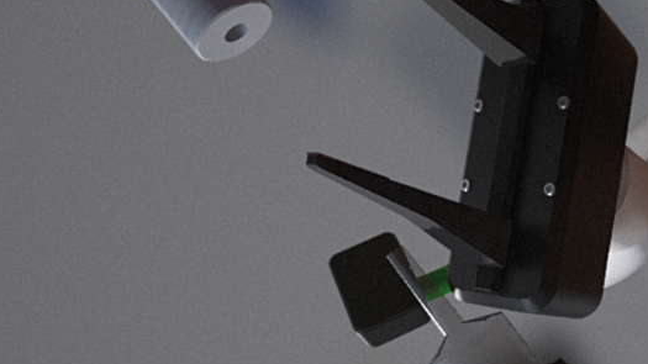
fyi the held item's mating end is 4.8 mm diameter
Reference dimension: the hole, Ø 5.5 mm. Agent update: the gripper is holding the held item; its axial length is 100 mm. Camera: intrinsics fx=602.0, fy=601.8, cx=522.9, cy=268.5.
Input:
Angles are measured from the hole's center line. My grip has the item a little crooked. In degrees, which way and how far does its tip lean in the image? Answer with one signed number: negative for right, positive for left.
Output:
-2°

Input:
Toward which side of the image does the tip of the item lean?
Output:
Right

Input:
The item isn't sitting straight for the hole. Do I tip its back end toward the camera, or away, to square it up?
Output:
Away

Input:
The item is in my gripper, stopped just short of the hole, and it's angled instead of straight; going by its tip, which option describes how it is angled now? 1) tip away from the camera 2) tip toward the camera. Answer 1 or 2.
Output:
1

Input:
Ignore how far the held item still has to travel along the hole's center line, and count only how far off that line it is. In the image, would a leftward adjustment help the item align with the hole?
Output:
No

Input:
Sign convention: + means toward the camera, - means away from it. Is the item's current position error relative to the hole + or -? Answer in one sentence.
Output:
The error is +.

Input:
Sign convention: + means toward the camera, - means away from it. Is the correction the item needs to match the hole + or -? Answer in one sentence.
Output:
The correction is -.

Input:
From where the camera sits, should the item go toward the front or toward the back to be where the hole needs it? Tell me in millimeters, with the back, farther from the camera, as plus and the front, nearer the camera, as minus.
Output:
+5.5 mm
